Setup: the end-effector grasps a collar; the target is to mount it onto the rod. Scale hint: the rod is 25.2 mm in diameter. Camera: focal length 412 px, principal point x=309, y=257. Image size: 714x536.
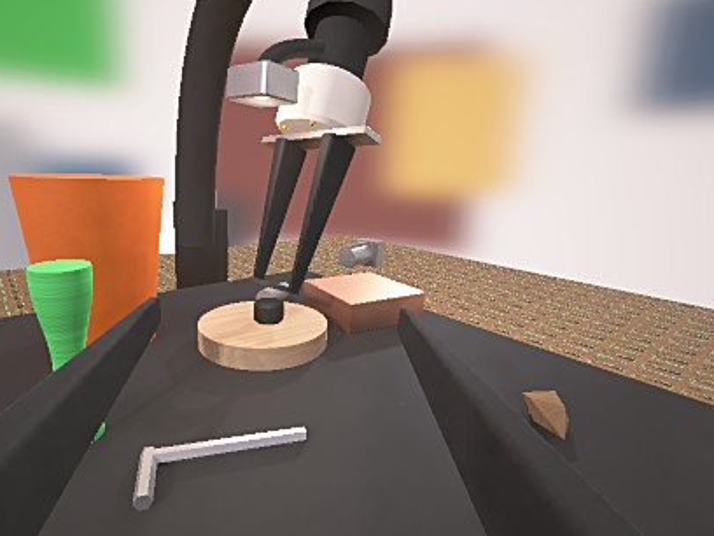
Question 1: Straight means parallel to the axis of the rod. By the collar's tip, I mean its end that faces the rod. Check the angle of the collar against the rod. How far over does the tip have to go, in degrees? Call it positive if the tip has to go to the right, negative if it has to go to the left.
+15.1°
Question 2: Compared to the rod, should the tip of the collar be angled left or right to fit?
Right.
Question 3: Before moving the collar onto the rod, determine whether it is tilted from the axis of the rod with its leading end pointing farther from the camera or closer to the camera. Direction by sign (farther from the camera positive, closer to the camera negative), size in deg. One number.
-15.2
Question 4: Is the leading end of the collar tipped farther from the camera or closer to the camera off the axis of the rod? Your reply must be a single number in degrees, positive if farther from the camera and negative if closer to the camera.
-15.2
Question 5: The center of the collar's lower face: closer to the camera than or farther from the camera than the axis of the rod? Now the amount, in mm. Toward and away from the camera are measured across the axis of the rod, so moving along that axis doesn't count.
Unclear from this view: probably between 9.0 mm closer and 11.0 mm farther. I'd look again from closer, or from another side.
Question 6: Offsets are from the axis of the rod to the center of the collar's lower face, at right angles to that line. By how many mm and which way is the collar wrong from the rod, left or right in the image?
3.8 mm right
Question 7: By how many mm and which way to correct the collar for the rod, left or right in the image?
3.8 mm left
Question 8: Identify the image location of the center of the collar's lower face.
x=273, y=288
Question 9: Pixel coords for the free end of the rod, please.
x=268, y=301
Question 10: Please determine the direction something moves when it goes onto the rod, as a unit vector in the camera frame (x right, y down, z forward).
[-0.03, 0.98, 0.21]
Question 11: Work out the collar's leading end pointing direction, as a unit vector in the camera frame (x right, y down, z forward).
[-0.27, 0.96, -0.07]
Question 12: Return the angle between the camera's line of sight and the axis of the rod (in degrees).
71.7
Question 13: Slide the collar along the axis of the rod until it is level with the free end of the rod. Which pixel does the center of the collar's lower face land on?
x=273, y=300
